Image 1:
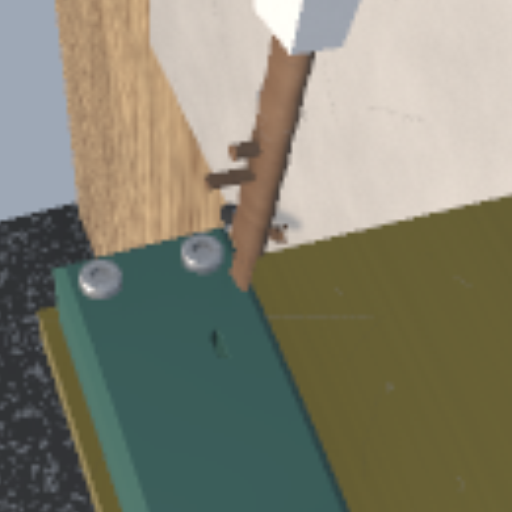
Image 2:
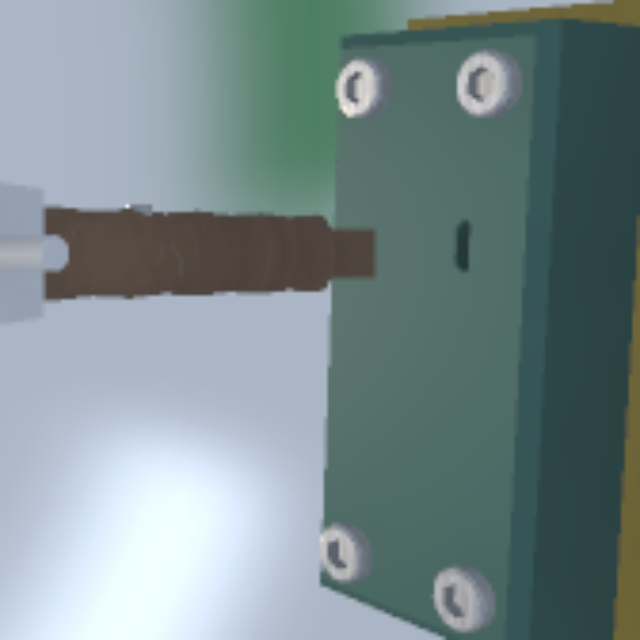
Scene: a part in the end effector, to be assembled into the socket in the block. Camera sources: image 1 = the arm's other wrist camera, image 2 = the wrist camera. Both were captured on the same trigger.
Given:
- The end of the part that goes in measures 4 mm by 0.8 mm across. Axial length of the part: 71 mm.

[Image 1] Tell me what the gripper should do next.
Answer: Tilt the part's tail end 6 deg left and 6 deg towards the camera, pivoting on its tip. Roll it 5 deg clockwise, as seen from its tail end. Shift the part 1.7 mm left and 0.7 mm towards the camera. Then guide it straight in.
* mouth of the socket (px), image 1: (219, 345)
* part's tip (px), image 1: (237, 280)
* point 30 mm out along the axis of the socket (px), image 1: (230, 194)
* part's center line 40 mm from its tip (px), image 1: (300, 14)
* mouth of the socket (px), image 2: (461, 246)
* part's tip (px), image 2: (372, 253)
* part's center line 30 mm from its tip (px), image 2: (109, 253)
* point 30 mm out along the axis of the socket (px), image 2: (203, 259)
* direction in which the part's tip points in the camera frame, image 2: [0.76, 0.00, 0.65]
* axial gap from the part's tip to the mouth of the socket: 13.4 mm
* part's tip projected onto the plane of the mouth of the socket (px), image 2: (478, 248)
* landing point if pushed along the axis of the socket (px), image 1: (232, 341)
